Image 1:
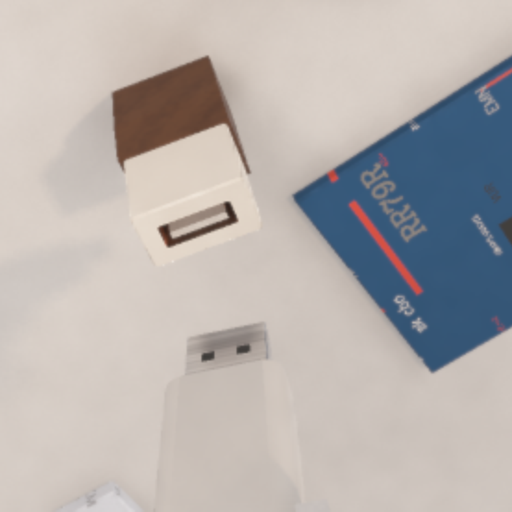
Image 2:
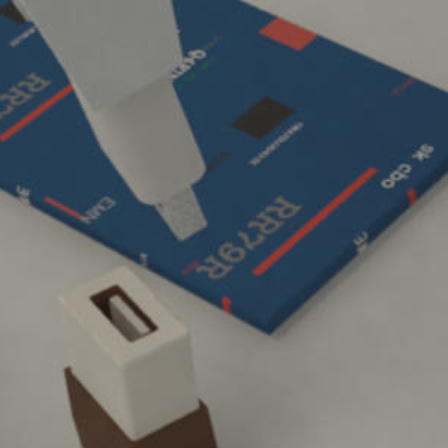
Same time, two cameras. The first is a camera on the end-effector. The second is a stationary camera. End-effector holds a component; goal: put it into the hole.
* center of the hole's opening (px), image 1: (198, 224)
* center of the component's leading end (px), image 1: (229, 340)
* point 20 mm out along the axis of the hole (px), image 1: (218, 318)
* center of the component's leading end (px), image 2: (175, 208)
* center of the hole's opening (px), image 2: (123, 313)
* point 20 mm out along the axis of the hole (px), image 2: (107, 208)
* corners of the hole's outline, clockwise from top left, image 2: (87, 297), (117, 283), (160, 329), (130, 343)
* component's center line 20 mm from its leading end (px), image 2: (137, 121)
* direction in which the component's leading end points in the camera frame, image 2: [0.11, 0.62, 0.77]
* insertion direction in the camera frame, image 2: [-0.02, 0.79, 0.61]
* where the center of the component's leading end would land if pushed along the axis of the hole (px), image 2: (185, 288)
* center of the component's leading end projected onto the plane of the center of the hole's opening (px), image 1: (212, 268)
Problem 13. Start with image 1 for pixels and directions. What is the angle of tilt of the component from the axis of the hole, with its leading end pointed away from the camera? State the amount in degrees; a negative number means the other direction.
13
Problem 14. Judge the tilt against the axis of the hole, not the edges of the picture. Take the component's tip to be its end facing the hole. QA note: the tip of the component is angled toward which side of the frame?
Right
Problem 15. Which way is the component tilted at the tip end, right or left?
Right
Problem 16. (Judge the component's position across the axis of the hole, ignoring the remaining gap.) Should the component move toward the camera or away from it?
toward
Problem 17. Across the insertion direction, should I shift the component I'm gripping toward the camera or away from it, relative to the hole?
I should shift it toward the camera.
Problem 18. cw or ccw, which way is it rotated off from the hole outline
cw
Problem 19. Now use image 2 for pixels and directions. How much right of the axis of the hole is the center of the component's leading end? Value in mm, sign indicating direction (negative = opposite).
9.4
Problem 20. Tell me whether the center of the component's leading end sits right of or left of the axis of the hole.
right
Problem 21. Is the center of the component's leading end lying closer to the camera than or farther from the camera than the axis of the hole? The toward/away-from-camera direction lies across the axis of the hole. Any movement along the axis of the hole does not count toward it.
farther
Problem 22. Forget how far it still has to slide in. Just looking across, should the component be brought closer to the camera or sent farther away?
closer
